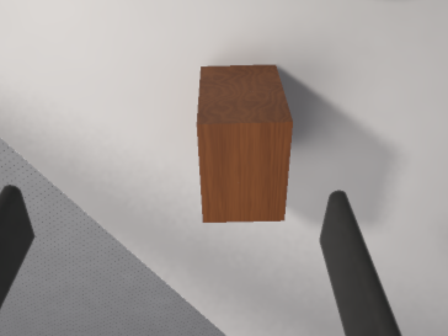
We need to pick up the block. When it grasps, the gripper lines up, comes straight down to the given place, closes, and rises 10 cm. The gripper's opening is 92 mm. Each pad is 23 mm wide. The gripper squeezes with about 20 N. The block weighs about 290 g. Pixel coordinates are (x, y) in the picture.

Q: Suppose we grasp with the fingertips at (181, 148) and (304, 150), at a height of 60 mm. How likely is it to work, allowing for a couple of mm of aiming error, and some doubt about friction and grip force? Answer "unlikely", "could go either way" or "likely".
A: likely
